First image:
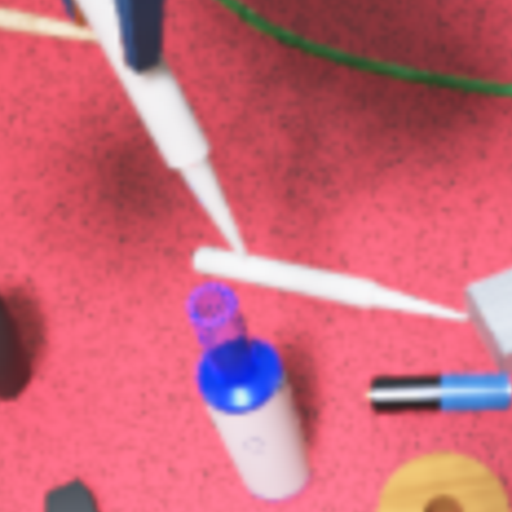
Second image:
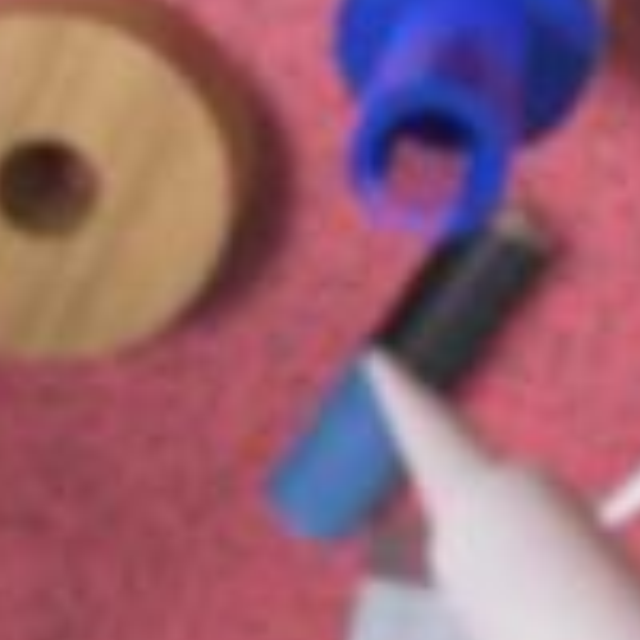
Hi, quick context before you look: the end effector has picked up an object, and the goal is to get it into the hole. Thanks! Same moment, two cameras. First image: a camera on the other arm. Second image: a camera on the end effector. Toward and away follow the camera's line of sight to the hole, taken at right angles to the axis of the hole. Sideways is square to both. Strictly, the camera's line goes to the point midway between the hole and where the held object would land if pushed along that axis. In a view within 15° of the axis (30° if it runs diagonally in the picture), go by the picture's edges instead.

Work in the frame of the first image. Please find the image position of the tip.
[246, 261]
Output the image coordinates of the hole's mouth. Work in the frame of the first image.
[211, 303]
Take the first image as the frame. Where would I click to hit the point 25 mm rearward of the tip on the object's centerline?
[208, 190]
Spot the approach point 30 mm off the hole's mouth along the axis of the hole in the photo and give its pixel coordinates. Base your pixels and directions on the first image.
[187, 242]
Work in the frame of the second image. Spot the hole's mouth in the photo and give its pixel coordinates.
[429, 162]
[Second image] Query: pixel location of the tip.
[376, 360]
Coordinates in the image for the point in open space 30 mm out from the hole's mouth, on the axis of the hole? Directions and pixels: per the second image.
[390, 292]
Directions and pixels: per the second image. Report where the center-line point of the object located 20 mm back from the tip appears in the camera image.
[443, 449]
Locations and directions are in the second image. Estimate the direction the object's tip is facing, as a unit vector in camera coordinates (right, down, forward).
[-0.40, -0.17, 0.90]
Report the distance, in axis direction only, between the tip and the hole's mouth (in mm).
13
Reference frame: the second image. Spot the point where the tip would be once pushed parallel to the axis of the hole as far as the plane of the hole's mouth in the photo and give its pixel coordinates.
[394, 300]
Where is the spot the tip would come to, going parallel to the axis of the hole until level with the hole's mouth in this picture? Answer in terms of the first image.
[254, 287]
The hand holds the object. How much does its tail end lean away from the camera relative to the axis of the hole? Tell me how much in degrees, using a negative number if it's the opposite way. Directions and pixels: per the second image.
-8
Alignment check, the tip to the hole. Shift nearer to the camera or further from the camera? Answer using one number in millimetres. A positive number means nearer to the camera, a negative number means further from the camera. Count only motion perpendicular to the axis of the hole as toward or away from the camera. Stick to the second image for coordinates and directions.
12
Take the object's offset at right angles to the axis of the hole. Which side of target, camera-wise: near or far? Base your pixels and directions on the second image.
Far.
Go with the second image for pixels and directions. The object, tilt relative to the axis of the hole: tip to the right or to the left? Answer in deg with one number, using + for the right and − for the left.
-18
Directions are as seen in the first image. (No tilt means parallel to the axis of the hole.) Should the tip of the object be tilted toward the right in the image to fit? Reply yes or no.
no
